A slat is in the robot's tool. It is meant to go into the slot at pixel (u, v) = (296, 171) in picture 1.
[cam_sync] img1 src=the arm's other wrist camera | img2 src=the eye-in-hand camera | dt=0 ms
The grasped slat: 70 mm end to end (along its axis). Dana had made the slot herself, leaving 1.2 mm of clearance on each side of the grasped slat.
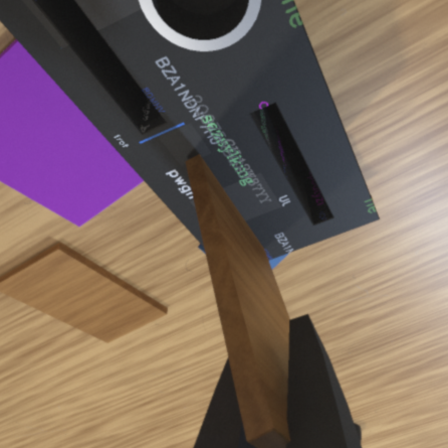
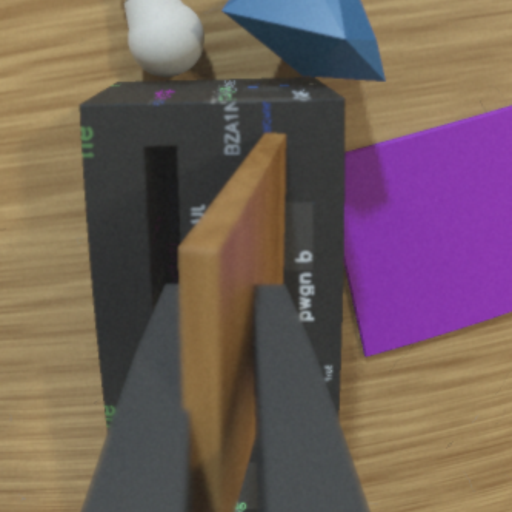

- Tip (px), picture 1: (229, 210)
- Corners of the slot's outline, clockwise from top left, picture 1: (250, 113), (275, 103), (333, 217), (313, 225)
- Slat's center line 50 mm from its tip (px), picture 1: (278, 367)
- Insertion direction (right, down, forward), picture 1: [-0.14, -0.68, 0.72]
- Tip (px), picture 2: (274, 236)
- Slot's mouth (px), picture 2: (165, 253)
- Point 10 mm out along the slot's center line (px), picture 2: (161, 270)
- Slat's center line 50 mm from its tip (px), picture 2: (231, 348)
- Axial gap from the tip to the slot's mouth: 0.6 mm
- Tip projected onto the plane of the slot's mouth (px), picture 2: (273, 235)
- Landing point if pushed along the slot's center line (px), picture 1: (229, 208)

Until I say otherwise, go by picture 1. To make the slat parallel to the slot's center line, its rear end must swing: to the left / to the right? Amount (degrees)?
Left, 9.8 degrees

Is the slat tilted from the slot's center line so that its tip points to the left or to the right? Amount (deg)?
Left, 9.8 degrees

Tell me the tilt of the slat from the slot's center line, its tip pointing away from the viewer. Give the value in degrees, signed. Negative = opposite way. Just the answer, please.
3.3

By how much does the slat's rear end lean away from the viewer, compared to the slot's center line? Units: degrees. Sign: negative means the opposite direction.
-3.3

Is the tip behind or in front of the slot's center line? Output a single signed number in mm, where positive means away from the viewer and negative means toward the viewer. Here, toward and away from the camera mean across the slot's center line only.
10.5

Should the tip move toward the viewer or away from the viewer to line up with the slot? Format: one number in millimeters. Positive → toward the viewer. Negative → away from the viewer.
10.5

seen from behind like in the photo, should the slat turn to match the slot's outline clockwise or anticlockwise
anticlockwise

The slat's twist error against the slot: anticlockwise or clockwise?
The twist error is clockwise.

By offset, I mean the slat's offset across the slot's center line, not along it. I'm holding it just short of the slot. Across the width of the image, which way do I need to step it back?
To the right.

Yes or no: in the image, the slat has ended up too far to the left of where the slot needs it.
Yes
